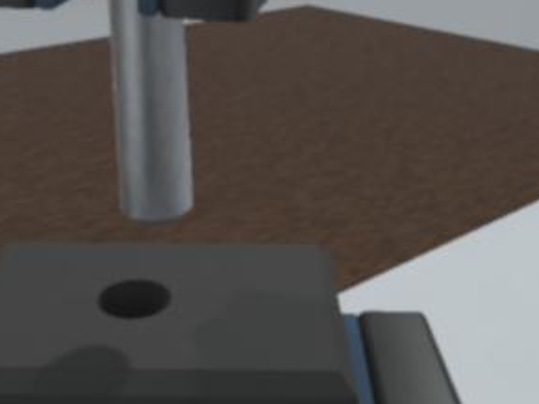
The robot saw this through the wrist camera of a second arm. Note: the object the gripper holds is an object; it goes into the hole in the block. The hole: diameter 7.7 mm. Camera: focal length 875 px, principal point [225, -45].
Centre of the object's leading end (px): [157, 212]
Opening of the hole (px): [134, 298]
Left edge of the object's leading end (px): [129, 215]
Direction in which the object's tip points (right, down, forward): [0.04, 0.99, 0.14]
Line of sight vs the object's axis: 66°
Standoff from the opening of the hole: 11.6 mm
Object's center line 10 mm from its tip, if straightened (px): [156, 114]
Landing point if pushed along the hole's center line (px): [158, 323]
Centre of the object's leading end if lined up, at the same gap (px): [132, 192]

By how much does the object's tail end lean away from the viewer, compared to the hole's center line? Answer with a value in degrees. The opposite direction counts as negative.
1

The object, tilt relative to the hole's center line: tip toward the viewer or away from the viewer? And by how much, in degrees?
Toward, 1°

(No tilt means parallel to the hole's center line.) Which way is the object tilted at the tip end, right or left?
Right

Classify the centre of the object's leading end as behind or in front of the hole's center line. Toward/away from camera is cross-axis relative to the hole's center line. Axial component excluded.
In front

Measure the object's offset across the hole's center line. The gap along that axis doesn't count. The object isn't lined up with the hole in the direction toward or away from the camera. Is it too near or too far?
Too near
